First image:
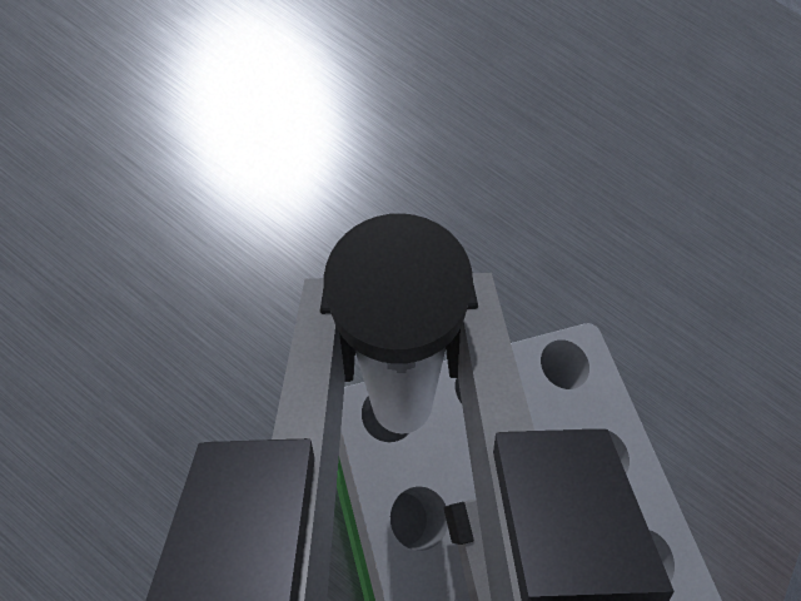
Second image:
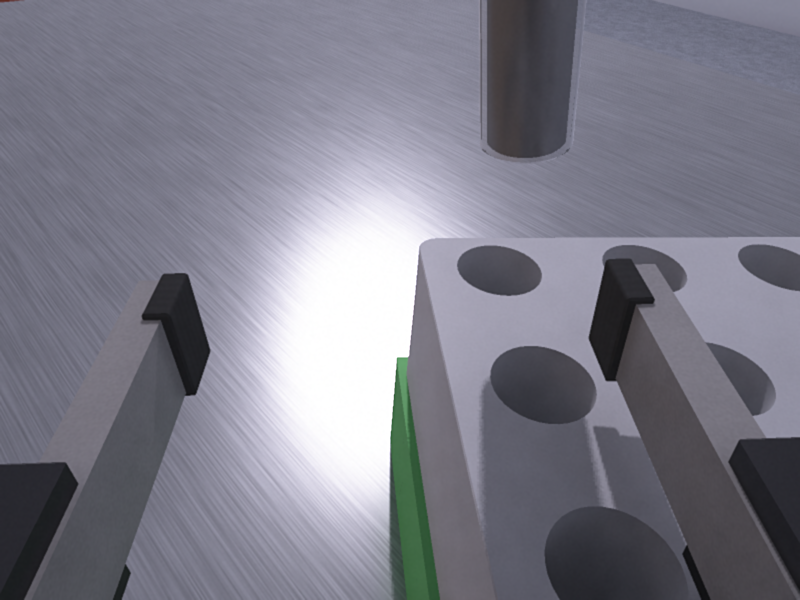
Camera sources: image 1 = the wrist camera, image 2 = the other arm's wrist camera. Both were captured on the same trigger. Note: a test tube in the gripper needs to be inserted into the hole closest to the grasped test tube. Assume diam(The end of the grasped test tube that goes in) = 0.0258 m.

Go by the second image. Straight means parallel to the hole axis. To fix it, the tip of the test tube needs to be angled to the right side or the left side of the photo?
It needs to be angled to the left side.

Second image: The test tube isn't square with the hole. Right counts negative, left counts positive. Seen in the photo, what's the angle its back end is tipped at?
9°

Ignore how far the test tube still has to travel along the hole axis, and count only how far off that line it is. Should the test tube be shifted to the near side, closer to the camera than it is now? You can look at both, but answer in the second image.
No
